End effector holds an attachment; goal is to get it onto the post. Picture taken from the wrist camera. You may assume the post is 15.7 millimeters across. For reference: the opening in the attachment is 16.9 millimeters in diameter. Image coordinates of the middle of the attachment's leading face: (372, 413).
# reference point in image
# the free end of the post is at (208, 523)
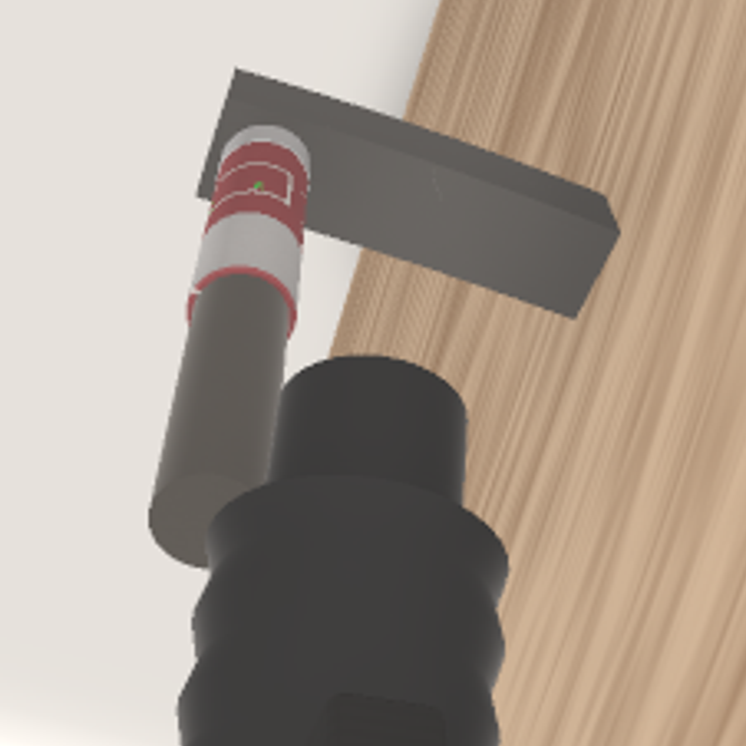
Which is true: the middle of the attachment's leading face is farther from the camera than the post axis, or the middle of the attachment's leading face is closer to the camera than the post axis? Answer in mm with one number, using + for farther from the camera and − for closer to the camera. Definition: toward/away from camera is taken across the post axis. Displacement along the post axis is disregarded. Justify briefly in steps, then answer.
Leading end at (372, 413), post at (208, 523)
Gap along the axis ≈ 12.3 mm
Pushed straight on, it lands at (371, 355)
Its miss has a component of 180.1 px closer to the camera
Scale that way ≈ 6.74 px/mm
Offset = 180.1 / 6.74 = 26.7 mm
Final answer: -26.7

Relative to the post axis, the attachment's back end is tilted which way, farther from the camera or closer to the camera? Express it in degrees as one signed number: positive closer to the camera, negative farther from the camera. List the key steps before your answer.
Leading end at (372, 413)
30 mm back along its center line: (345, 664)
If it were straight, that would be at (374, 600)
The difference has a component of 79.8 px farther from the camera
At about 7.94 px/mm, that's 79.8 / 7.94 = 10.1 mm
Its back end leans asin(10.1 / 30) = 20° that way, so its leading end points closer to the camera
Final answer: -20

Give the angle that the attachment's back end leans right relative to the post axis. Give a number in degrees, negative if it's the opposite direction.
-3

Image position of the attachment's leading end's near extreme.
(381, 353)

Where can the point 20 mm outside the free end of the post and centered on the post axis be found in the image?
(193, 630)

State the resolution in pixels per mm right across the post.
7.8
